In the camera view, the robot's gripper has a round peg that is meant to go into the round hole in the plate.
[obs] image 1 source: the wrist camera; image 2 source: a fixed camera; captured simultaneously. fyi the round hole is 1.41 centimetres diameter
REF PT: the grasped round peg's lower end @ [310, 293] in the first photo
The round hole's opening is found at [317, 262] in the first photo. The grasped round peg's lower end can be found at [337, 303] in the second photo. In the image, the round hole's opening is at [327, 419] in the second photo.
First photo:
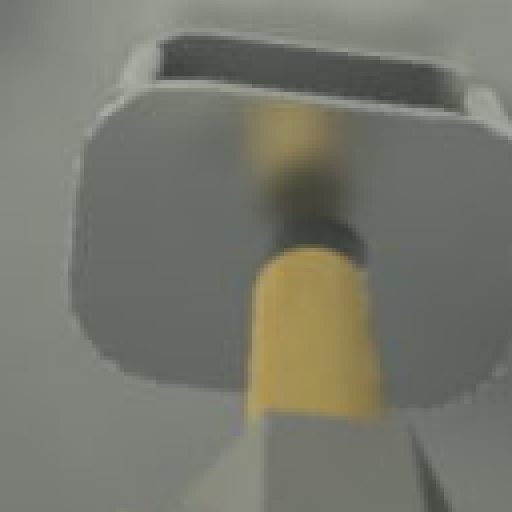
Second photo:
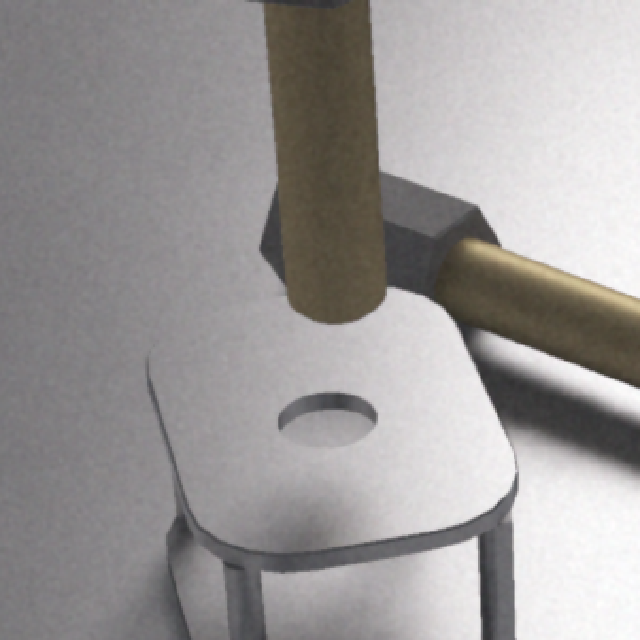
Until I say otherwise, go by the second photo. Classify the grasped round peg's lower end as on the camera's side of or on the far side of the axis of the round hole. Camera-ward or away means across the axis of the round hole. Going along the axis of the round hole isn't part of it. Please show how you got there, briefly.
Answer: The second photo: leading end at [337, 303], round hole at [327, 419]
The first photo: leading end at [310, 293], round hole at [317, 262]
Let g be the gap along the axis, d the offset away from the second photo's camera, and s the offset to the right in the second photo
s ≈ 2.6 mm
In the second photo it looks 15.7 mm out along the axis: 0.83 g + 0.56 d = 15.7
In the first photo it looks -1.0 mm across the axis (right is positive): -0.94 d + 0.35 s = -1.0
Solving: g = 17.5 mm, d = 2.0 mm
Answer: Far side
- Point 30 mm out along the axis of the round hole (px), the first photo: [322, 358]
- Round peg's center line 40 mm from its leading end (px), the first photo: [318, 455]
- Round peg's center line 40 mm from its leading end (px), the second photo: [319, 41]
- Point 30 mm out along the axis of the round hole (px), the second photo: [313, 234]
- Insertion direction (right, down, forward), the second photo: [0.04, 0.81, 0.59]
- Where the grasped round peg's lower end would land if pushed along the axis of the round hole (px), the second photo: [345, 410]
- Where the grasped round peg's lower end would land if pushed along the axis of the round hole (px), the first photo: [308, 242]
